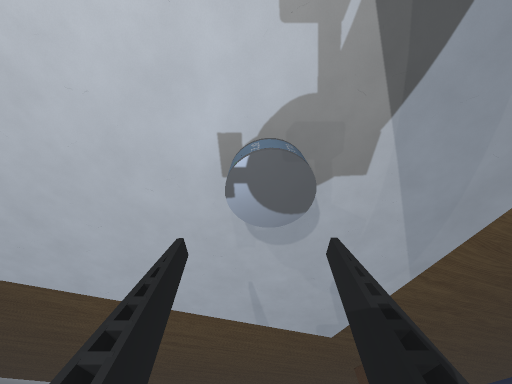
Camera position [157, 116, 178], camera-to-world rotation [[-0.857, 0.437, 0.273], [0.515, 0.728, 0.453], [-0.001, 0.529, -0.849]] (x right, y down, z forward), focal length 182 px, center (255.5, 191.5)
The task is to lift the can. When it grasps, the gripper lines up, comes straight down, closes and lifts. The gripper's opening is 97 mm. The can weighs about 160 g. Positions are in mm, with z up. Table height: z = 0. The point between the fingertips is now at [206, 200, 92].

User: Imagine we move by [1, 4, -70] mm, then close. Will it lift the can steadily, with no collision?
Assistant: No.

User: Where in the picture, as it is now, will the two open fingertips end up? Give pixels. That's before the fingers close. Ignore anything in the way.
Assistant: [210, 195] and [305, 194]

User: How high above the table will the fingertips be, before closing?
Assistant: 22 mm

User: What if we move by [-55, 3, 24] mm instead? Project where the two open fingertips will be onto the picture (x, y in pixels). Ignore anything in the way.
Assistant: [258, 248] and [455, 247]

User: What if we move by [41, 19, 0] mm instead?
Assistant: [163, 279] and [285, 278]

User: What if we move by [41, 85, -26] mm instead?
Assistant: [220, 287] and [310, 287]
